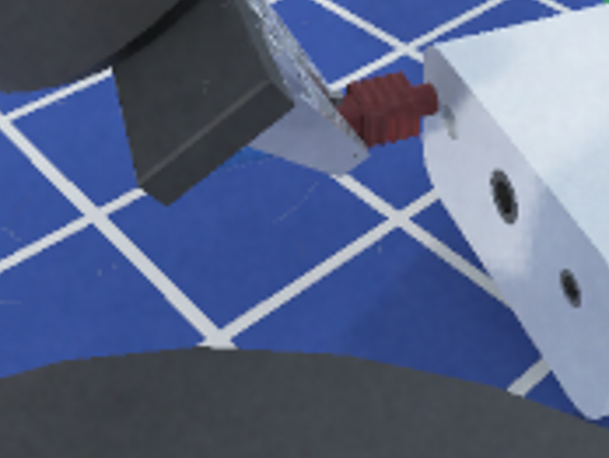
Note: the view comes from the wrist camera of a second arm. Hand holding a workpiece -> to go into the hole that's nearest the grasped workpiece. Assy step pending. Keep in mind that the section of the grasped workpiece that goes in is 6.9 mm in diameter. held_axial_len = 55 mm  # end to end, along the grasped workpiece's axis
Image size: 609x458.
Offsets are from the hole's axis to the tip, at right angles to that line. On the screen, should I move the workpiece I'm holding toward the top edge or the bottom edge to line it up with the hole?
bottom
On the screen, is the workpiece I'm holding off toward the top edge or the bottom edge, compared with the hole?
top
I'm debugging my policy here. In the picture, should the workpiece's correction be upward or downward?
Downward
